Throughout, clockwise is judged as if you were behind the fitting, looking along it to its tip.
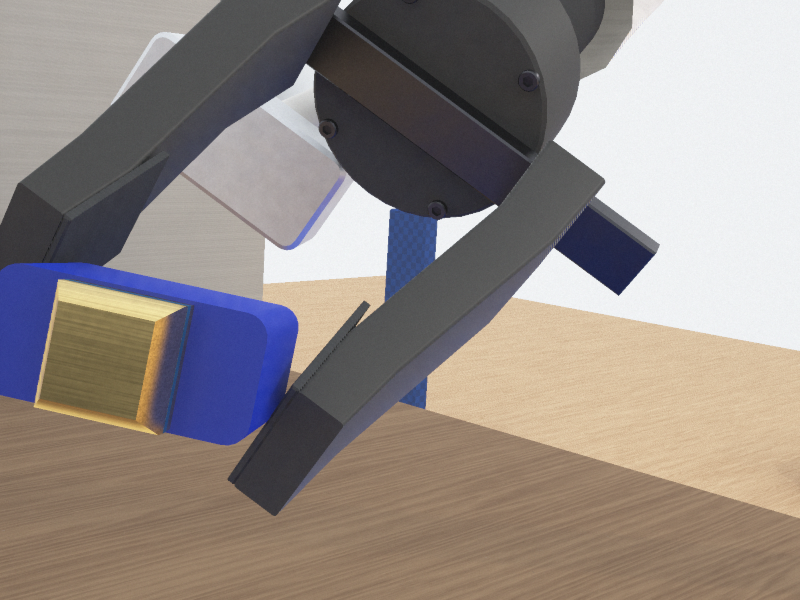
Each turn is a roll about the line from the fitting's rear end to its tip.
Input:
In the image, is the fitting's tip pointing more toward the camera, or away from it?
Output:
Toward
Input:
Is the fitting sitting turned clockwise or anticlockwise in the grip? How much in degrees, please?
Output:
Clockwise, 24.8 deg
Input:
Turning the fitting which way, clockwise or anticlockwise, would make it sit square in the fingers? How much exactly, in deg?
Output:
Anticlockwise, 24.8 deg
